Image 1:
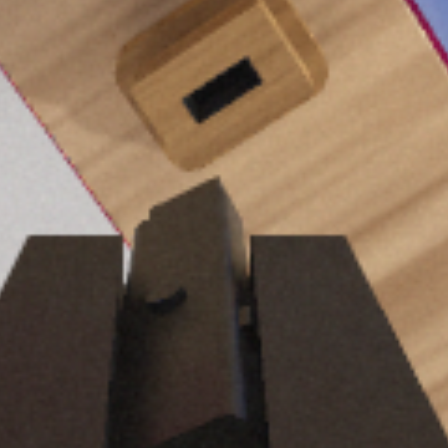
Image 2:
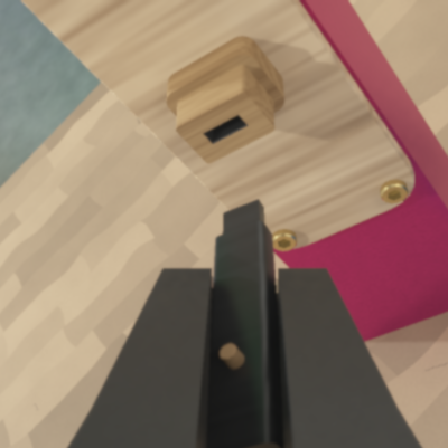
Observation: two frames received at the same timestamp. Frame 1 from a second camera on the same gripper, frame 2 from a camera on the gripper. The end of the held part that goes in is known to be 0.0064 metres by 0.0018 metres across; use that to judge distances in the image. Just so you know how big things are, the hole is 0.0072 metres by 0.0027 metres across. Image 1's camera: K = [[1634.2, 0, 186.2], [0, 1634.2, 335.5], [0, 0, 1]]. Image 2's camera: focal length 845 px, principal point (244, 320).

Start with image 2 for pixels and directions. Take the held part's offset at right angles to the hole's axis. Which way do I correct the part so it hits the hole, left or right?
left

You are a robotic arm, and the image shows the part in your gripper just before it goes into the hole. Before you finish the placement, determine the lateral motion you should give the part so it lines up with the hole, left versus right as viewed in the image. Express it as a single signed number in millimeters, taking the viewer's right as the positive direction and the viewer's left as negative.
-3 mm

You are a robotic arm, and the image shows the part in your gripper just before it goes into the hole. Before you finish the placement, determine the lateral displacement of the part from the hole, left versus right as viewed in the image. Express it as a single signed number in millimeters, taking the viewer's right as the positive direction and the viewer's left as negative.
+3 mm

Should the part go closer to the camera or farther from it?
Farther

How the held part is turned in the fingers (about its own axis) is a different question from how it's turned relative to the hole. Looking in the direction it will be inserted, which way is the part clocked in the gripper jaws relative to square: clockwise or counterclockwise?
Counterclockwise

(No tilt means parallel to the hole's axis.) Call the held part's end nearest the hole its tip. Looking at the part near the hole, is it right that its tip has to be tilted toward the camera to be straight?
Yes

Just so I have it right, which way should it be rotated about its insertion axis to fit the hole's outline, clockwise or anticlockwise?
Anticlockwise
